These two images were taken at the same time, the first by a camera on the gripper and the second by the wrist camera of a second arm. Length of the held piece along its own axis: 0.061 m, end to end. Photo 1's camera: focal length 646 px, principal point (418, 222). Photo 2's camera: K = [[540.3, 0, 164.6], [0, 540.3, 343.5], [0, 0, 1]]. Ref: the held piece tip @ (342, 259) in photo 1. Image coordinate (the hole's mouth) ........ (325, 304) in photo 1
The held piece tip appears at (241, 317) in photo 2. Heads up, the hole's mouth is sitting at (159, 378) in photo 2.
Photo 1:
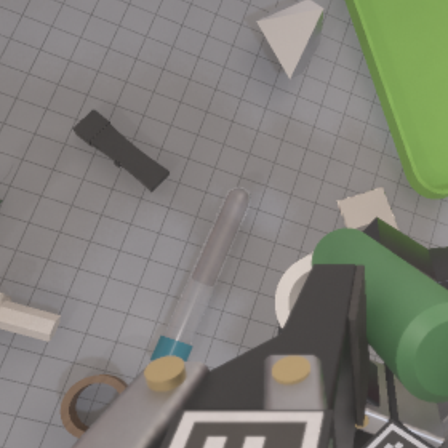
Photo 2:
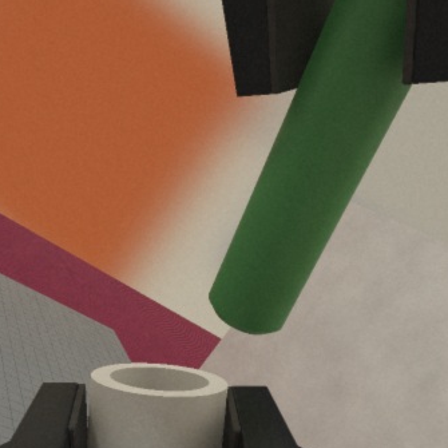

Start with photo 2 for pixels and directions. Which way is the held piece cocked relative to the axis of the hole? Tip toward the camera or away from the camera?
away
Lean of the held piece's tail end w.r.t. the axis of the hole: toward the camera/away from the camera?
toward
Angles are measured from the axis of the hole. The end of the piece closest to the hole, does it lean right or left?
It leans left.
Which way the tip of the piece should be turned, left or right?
It should be turned to the right.
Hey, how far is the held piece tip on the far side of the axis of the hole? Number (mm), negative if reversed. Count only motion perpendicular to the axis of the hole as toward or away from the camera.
+5.4
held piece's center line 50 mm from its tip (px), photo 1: (423, 332)
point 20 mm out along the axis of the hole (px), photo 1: (303, 326)
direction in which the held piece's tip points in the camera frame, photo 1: [-0.36, -0.18, 0.91]
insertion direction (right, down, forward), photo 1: [0.09, -0.11, 0.99]
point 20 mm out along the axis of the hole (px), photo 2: (167, 272)
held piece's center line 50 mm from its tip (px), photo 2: (376, 37)
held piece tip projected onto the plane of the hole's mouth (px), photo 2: (235, 378)
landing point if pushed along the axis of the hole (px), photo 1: (353, 251)
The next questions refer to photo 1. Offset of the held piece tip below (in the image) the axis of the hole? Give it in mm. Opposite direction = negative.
-13.8
